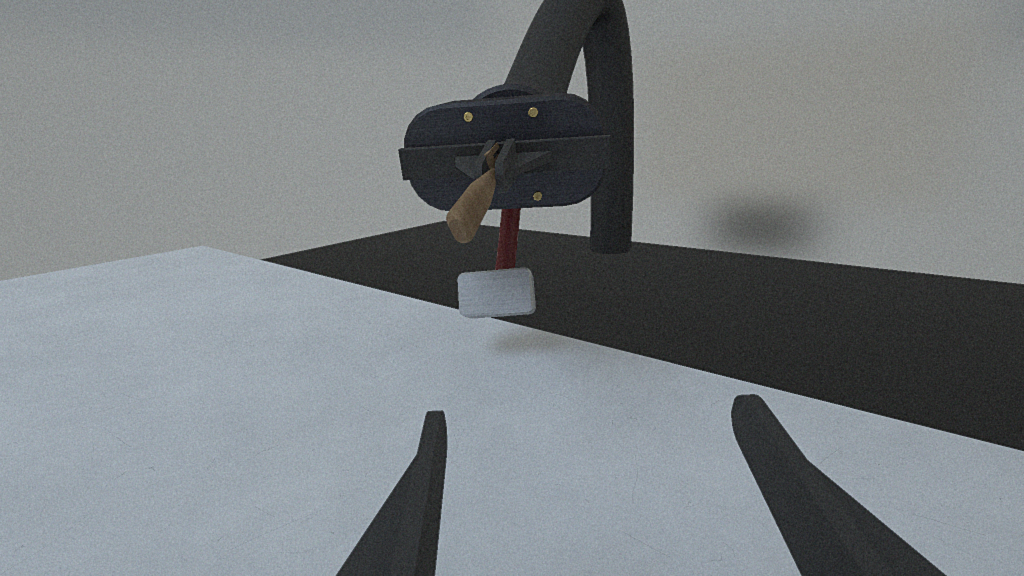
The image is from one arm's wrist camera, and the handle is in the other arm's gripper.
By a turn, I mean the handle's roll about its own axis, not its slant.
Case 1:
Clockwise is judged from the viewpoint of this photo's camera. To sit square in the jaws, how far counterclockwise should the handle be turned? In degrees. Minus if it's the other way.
-18.8

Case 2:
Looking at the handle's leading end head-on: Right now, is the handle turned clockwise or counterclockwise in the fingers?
counterclockwise

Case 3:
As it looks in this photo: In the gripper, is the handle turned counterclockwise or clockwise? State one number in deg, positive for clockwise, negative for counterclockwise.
-18.8
